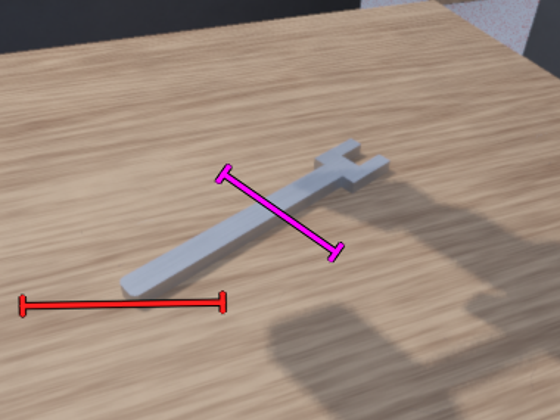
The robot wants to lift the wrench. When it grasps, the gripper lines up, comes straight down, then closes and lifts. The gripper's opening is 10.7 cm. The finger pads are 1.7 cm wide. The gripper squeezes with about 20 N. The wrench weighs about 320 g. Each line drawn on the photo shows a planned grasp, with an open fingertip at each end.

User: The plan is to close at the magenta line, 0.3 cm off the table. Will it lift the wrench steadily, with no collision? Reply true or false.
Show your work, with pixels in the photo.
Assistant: Open fingertips: (223, 173) and (336, 252)
Way in: clear.
The fingers overlap it by 0.7 cm from their tips.
Width at the pads: 1.7 cm
Once gripped, the pads press on it head-on.
Weight: about 320 g
Center of mass: (276, 208), 0.1 cm horizontally from the middle of where it's gripped
The pads can hold that.
Answer: true
